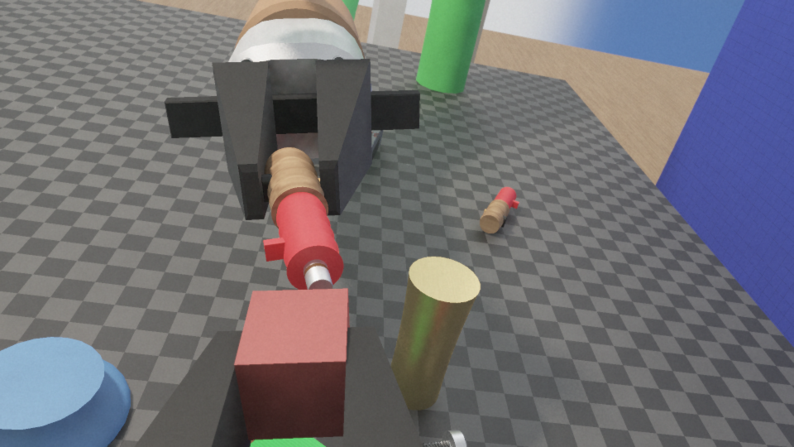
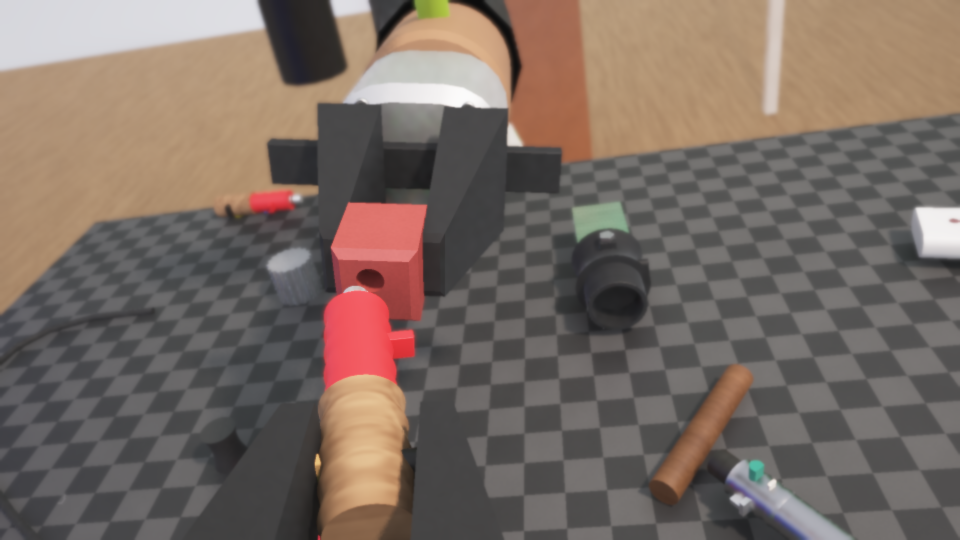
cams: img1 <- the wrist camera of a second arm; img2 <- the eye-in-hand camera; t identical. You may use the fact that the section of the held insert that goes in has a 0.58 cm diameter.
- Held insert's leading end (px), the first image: (320, 289)
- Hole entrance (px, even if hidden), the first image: (309, 311)
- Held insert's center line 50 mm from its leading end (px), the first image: (293, 185)
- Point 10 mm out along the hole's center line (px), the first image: (312, 282)
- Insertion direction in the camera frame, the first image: [0.06, 0.52, -0.85]
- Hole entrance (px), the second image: (370, 280)
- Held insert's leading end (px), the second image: (355, 295)
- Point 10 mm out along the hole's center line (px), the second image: (362, 307)
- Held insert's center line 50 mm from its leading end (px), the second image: (366, 474)
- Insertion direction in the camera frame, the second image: [0.03, -0.56, 0.83]
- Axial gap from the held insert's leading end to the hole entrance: 0.0068 m
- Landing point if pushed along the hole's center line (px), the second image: (360, 278)
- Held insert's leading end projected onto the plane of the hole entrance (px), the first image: (318, 308)
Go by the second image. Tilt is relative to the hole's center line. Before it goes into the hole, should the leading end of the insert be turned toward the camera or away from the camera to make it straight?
toward
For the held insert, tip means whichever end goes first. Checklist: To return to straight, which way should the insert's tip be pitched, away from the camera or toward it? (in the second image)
The tip should be pitched 4.6° toward the camera.
